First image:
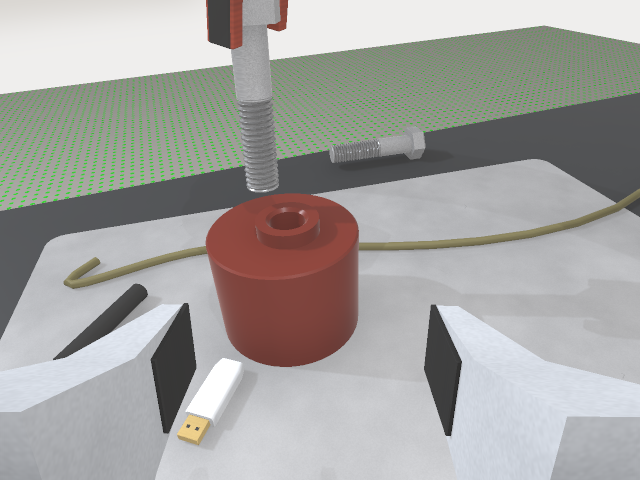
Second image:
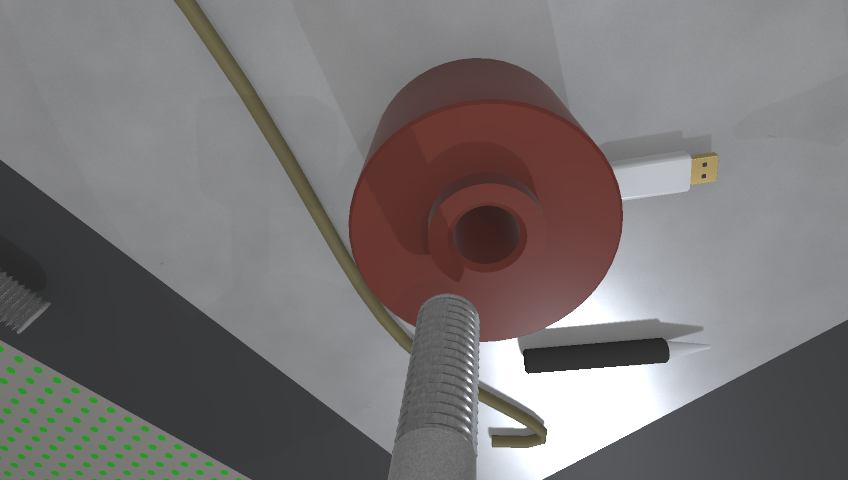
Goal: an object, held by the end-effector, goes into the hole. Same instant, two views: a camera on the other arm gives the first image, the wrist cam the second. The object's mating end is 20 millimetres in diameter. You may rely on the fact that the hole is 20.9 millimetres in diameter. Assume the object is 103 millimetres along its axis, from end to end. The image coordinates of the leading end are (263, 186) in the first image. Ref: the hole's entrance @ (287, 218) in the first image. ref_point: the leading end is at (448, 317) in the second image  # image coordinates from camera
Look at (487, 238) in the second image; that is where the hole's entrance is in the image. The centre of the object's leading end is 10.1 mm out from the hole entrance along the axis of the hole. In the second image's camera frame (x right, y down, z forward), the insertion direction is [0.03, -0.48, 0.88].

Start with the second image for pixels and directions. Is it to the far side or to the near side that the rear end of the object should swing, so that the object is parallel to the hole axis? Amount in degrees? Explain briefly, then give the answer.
If it were straight, the object would be seen about 37° from end-on
It's seen about 38° from end-on
Its rear end leans 38 - 37 = 1° to the far side, so its leading end points to the near side
Answer: near side, 1°
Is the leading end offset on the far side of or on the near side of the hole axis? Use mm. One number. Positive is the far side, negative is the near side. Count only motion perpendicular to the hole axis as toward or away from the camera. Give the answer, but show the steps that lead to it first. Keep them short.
The second image: leading end at (448, 317), hole at (487, 238)
The first image: leading end at (263, 186), hole at (287, 218)
Let g be the gap along the axis, d the offset away from the second image's camera, and s the offset to the right in the second image
s ≈ -14.0 mm
In the second image it looks 22.7 mm out along the axis: 0.48 g + 0.87 d + 0.08 s = 22.7
In the first image it looks 20.5 mm out along the axis: 0.85 g + 0.25 d - 0.46 s = 20.5
Solving: g = 10.1 mm, d = 21.8 mm
Answer: 21.8
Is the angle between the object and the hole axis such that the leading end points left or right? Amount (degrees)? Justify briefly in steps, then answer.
Leading end at (448, 317)
50 mm back along its center line: (435, 448)
If it were straight, that would be at (451, 447)
The difference has a component of 16.0 px left
At about 4.27 px/mm, that's 16.0 / 4.27 = 3.7 mm
Its rear end leans asin(3.7 / 50) = 4° that way, so its leading end points right
Answer: right, 4°
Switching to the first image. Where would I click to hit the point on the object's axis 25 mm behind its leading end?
(259, 146)
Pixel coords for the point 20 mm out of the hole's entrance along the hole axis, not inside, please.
(283, 187)
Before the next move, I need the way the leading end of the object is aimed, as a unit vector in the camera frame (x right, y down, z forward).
[0.02, 0.86, 0.51]
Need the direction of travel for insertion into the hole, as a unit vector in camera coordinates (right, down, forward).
[0.05, 0.82, 0.57]
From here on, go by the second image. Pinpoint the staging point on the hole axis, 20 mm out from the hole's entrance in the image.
(492, 272)
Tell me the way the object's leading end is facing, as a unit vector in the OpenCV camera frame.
[0.10, -0.49, 0.87]
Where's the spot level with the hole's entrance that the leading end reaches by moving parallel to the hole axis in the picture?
(448, 299)
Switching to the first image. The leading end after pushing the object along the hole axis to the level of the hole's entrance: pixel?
(265, 201)
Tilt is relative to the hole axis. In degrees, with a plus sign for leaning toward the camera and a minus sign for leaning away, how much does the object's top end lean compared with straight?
-4°
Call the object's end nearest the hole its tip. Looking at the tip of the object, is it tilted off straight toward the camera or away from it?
Toward
